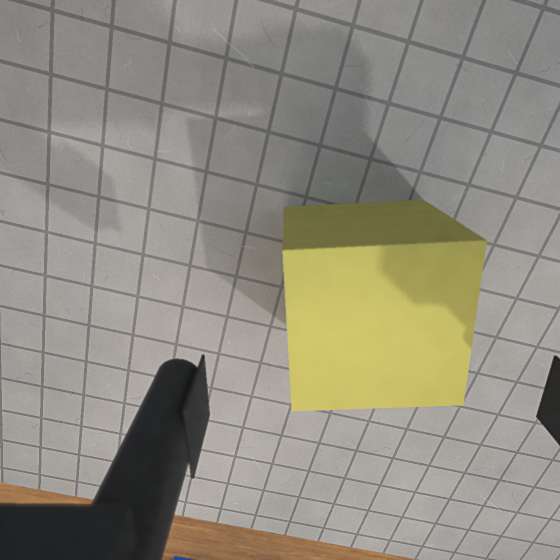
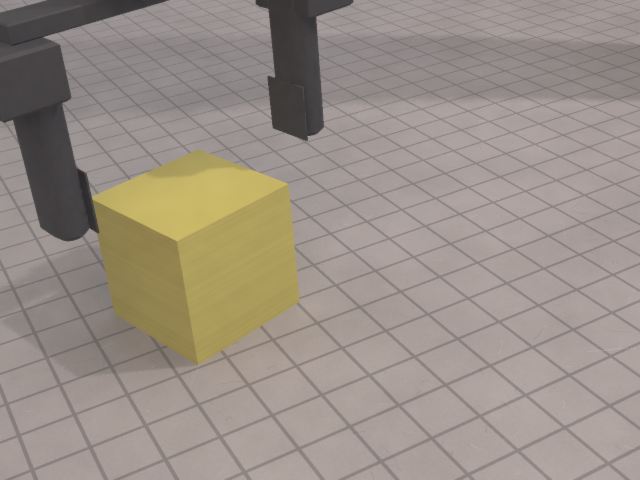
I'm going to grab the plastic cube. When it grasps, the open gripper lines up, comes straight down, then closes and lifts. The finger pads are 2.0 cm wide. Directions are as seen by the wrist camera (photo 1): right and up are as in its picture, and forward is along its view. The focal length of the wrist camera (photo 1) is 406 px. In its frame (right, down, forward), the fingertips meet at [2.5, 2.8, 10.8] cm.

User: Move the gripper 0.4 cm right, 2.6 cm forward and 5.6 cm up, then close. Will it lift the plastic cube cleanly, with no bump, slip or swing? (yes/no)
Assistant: yes

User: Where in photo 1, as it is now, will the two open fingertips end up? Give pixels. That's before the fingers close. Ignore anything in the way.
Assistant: [234, 195] and [504, 194]
